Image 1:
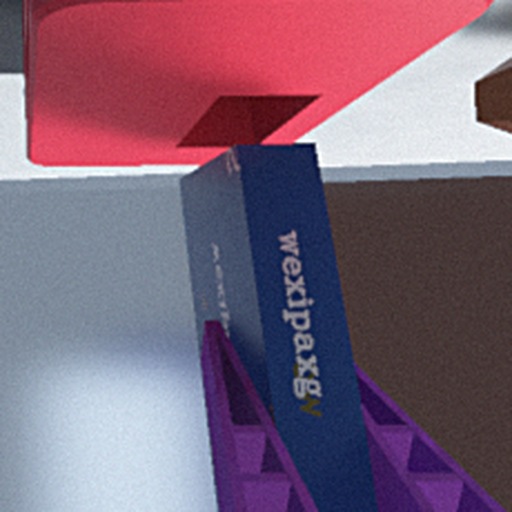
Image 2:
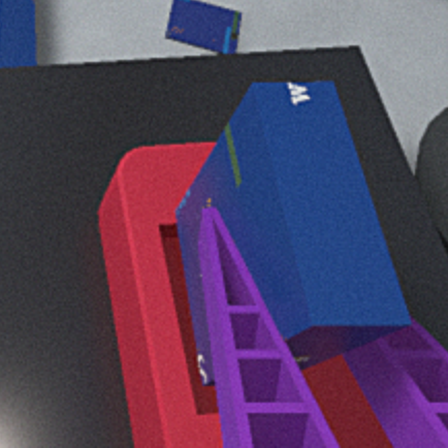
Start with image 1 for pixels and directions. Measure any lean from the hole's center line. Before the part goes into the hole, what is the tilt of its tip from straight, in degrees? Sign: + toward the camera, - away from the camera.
+2°
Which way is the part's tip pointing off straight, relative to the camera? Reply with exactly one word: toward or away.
toward
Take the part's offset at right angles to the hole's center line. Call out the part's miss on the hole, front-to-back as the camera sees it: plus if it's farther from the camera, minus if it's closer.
+3 mm
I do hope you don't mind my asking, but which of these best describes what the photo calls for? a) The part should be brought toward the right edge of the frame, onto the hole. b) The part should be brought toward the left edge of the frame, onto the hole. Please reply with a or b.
a
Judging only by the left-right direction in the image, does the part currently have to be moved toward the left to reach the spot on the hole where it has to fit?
No
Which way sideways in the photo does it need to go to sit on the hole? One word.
right
